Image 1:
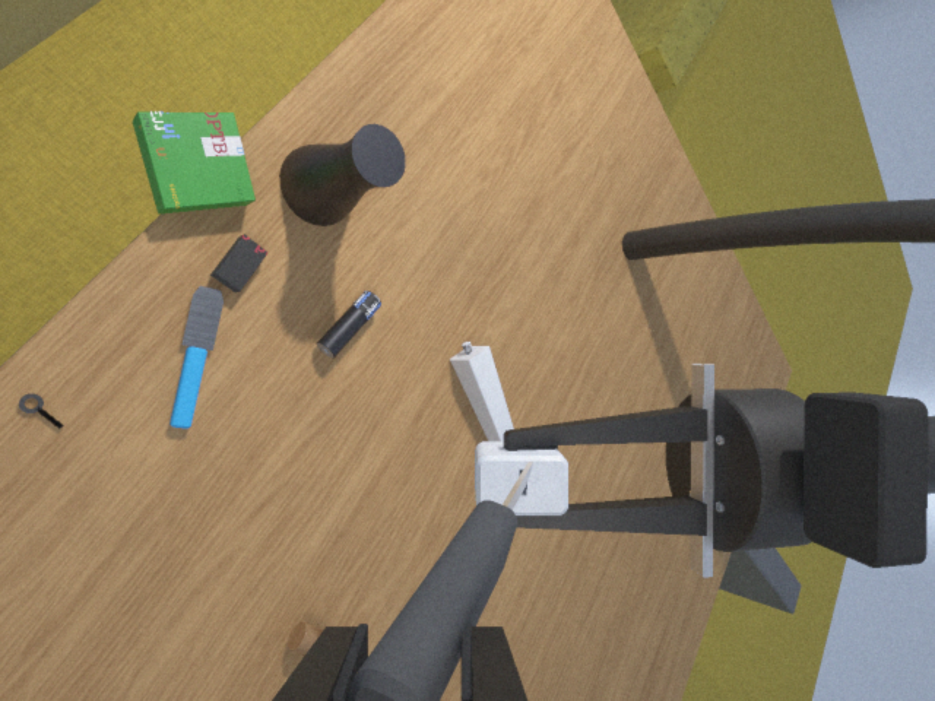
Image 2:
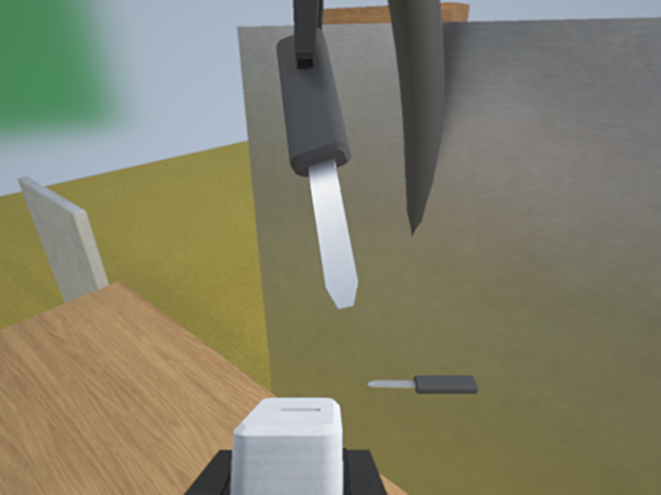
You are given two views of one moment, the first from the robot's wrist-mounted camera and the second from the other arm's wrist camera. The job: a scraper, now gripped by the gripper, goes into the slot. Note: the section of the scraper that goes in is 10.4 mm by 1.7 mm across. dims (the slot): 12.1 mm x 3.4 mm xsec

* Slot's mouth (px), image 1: [523, 482]
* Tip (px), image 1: [531, 467]
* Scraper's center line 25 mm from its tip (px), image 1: [517, 491]
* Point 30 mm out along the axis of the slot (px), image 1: [530, 501]
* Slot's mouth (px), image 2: [300, 409]
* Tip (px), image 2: [345, 307]
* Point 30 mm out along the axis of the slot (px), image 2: [301, 308]
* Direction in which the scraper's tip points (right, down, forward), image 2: [0.14, 0.86, -0.49]
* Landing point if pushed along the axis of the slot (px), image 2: [346, 409]
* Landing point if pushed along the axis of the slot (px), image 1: [523, 452]

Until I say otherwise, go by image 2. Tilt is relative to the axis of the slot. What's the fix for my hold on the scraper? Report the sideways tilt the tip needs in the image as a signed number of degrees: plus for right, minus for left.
-8°

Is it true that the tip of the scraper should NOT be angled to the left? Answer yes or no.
no

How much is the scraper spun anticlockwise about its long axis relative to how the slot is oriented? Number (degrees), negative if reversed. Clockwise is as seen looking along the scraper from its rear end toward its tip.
-16

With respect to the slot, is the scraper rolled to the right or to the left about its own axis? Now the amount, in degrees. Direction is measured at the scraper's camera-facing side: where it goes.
16° left

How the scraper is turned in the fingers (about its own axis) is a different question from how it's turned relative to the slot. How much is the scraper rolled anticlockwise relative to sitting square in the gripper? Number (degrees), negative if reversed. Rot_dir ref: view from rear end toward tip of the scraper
-15

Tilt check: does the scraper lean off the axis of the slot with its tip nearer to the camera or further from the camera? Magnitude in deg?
19° nearer

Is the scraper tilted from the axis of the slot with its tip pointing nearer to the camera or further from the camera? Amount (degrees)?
19° nearer
